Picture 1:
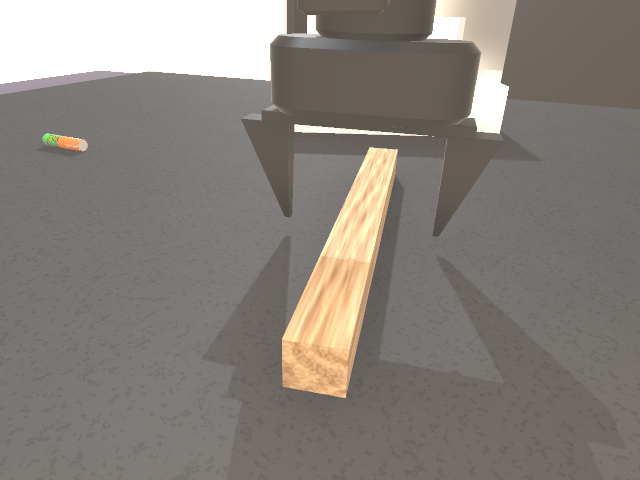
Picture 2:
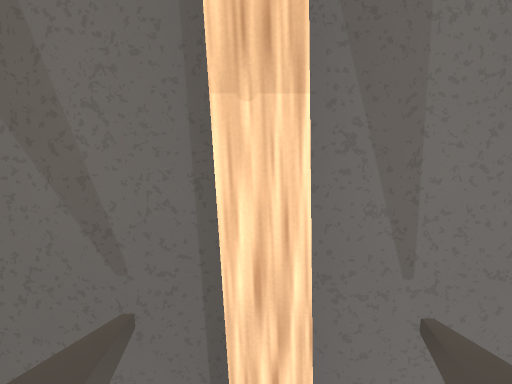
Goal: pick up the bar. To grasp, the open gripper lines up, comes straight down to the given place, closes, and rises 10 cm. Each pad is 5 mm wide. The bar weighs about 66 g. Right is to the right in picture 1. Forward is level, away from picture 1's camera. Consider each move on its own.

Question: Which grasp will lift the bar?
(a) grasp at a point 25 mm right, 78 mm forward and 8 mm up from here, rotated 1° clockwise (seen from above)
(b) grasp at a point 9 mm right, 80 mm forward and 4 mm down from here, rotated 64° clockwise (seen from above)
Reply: (a)

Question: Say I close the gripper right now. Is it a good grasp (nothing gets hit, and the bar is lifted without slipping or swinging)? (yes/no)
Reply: yes

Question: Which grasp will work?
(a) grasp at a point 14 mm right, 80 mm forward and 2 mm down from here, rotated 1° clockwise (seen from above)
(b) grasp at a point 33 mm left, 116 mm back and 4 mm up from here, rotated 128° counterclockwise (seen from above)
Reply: (a)
